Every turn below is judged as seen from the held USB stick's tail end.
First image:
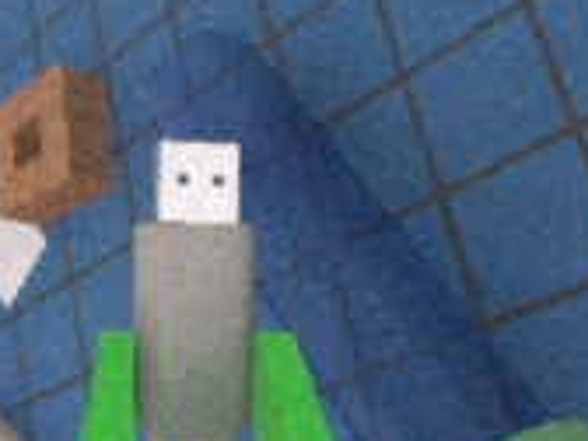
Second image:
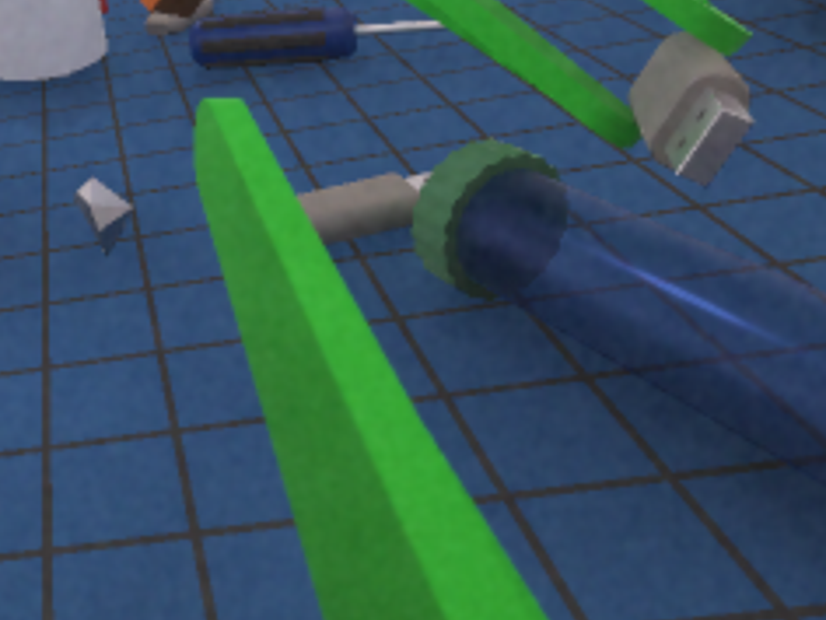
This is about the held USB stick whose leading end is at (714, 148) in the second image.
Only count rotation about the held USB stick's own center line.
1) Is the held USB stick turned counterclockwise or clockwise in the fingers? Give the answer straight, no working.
Clockwise
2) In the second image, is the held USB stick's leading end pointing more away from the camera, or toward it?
Toward
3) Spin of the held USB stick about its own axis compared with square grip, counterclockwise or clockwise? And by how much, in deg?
Clockwise, 12 deg
